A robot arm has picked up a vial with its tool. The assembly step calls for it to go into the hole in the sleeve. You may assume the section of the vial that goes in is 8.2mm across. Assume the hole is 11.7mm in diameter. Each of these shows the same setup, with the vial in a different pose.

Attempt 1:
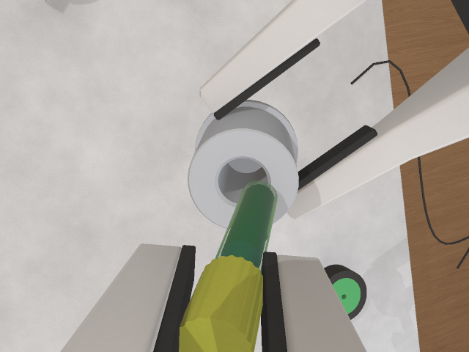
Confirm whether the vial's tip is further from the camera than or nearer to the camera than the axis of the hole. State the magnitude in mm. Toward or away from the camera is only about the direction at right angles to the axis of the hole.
1.8 mm further
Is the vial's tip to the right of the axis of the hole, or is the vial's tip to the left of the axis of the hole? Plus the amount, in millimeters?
4.2 mm right
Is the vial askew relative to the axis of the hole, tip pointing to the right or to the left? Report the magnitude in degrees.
7° right

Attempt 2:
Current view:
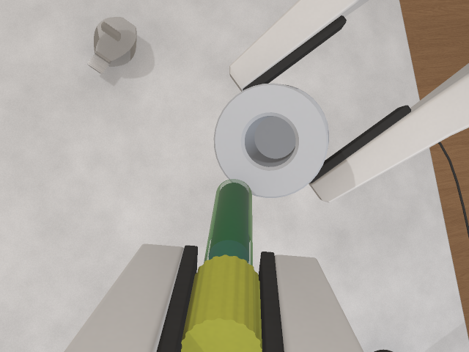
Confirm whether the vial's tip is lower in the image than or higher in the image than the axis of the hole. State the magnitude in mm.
11.9 mm lower
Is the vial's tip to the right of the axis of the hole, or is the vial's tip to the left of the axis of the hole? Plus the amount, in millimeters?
7.9 mm left
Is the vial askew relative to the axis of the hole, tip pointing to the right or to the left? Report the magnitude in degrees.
7° left
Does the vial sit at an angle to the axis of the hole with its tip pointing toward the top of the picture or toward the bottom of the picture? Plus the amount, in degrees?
14° up

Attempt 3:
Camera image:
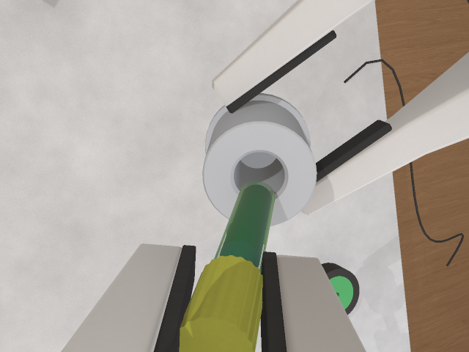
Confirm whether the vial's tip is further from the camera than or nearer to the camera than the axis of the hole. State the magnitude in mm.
4.2 mm further
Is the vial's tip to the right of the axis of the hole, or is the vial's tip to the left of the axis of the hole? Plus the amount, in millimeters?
0.7 mm left
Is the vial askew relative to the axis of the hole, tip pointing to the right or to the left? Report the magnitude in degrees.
7° right
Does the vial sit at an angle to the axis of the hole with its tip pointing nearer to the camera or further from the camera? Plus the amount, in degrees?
1° further

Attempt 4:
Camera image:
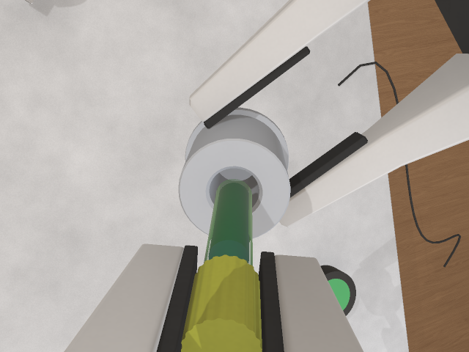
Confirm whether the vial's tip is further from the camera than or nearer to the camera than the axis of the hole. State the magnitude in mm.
0.0 mm
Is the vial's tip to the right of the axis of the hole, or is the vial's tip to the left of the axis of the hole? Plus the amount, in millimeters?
0.0 mm
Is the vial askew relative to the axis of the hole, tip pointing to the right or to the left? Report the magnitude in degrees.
0°
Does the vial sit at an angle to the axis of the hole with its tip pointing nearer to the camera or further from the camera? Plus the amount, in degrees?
0°

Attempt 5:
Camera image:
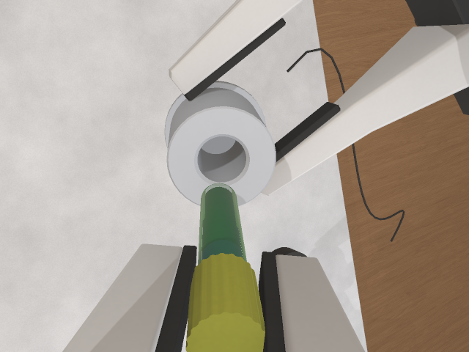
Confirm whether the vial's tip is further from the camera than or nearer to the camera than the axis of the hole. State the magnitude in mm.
6.8 mm further
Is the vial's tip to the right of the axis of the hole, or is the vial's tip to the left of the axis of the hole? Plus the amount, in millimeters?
2.4 mm left
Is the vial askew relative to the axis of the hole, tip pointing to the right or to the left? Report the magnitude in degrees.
2° right
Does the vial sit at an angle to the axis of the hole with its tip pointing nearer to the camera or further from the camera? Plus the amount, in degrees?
3° further

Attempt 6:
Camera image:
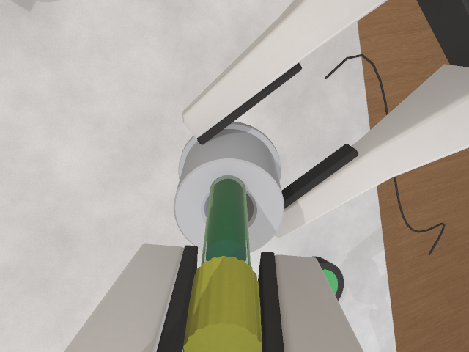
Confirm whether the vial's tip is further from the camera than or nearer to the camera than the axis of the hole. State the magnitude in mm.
5.5 mm nearer
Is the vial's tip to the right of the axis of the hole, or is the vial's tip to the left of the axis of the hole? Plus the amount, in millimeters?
0.3 mm left
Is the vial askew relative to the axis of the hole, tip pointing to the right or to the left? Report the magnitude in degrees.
0°
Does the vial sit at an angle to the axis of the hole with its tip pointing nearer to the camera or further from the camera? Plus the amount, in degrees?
0°

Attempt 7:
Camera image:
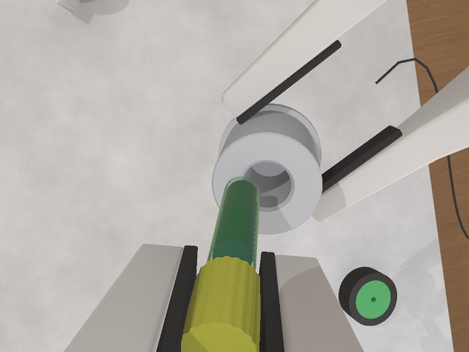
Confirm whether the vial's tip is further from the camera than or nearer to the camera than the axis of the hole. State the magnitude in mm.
0.8 mm further
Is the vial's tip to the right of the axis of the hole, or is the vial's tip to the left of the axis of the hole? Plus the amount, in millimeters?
5.3 mm left
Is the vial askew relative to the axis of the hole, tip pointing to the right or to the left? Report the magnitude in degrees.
2° left
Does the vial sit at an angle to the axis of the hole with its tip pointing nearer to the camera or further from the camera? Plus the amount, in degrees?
1° nearer

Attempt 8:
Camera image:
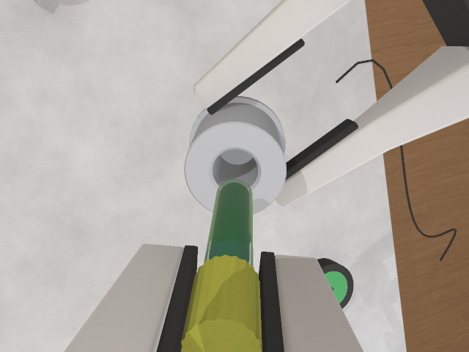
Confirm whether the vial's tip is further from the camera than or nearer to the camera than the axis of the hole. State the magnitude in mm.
1.0 mm further
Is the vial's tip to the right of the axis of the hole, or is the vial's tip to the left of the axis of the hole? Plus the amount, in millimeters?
0.3 mm right
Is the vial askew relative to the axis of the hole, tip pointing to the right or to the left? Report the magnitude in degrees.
0°
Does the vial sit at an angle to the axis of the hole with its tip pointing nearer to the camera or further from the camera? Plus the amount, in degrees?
0°
